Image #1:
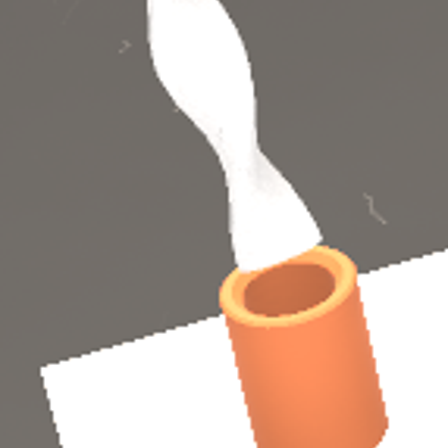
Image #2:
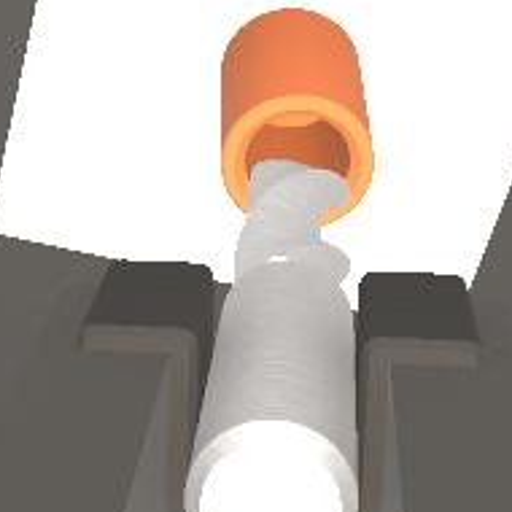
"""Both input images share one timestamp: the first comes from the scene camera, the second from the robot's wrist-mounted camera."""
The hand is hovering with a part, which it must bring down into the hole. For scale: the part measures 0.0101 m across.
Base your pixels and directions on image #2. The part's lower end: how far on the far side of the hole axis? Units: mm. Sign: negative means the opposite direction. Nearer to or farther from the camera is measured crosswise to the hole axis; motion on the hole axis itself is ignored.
0.0
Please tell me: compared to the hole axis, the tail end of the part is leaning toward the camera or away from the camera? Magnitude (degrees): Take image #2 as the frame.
toward, 16 degrees
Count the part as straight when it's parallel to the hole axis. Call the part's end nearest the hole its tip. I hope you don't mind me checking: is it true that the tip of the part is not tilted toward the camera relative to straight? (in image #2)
Yes
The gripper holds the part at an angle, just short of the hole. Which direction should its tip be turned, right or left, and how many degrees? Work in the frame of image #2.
Left, 2 degrees
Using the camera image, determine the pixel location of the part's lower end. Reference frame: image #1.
(281, 254)
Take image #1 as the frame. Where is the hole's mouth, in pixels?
(287, 282)
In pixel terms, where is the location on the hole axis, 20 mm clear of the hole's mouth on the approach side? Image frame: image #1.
(254, 140)
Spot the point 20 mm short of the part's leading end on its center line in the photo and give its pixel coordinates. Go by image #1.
(217, 101)
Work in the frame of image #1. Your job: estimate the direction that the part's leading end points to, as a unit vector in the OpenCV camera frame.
[0.33, 0.90, 0.29]
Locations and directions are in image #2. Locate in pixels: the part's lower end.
(299, 186)
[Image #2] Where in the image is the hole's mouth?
(297, 166)
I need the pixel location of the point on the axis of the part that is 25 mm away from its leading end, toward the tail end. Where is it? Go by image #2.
(293, 255)
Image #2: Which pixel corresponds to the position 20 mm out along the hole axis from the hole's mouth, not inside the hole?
(306, 271)
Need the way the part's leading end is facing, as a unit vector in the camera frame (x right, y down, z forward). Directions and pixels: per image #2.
[0.03, -0.30, 0.95]
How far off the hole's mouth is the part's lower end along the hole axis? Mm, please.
4.0 mm
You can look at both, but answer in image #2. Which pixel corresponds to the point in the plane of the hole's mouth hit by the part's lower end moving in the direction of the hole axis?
(298, 166)
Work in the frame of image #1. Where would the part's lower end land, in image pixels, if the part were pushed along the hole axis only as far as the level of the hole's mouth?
(287, 282)
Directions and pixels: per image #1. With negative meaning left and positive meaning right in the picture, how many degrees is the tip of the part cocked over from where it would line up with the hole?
9°
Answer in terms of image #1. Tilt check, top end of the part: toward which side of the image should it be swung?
Right
